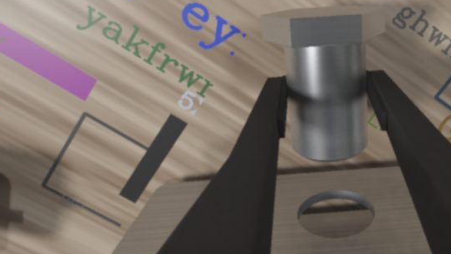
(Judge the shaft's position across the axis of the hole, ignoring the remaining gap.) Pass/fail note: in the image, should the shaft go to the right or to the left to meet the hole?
To the right
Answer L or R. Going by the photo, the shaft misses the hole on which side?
L
